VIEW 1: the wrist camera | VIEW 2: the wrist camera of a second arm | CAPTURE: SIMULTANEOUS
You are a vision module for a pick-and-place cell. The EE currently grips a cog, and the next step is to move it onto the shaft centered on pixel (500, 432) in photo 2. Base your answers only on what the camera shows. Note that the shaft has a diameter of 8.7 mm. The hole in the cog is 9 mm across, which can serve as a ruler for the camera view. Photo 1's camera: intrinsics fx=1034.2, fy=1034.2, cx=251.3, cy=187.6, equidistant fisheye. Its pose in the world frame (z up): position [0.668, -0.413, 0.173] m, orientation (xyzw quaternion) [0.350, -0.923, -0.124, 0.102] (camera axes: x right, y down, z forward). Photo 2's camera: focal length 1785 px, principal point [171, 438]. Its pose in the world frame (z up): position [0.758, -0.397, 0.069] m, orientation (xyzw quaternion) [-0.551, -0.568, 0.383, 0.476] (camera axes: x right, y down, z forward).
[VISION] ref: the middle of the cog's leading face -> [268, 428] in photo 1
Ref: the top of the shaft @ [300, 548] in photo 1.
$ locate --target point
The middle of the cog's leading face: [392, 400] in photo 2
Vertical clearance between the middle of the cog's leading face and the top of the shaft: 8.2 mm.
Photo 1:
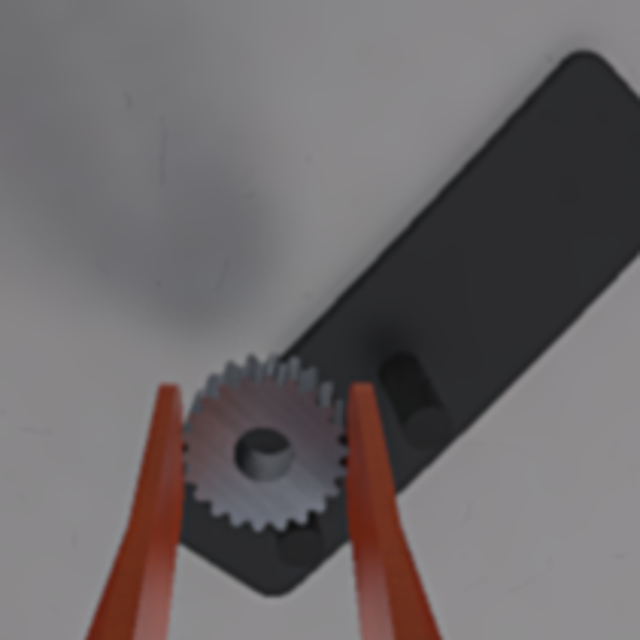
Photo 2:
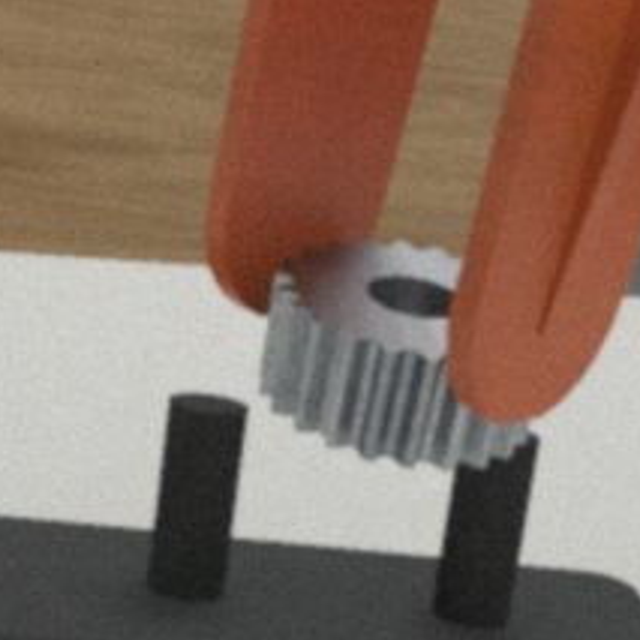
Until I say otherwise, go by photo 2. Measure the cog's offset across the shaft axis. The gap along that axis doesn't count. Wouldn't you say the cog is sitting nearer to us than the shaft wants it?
Yes

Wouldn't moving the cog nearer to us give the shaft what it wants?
No

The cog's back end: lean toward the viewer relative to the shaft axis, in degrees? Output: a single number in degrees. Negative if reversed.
+13.7

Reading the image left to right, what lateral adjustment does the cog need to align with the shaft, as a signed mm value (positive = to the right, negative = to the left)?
+11.1 mm

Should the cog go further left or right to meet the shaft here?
right

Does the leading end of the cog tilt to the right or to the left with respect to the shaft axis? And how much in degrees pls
Left, 3.9 deg

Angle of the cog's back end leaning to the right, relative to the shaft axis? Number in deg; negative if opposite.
+3.9
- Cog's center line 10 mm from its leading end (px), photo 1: [263, 453]
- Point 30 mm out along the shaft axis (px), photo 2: [548, 157]
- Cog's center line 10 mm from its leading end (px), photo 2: [414, 303]
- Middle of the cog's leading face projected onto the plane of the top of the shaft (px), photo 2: [379, 485]
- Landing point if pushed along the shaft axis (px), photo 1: [262, 403]

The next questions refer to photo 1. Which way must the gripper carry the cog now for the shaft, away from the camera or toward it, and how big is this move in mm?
Away from the camera, 31.7 mm.

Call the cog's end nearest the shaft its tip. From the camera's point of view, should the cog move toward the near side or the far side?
Toward the far side.
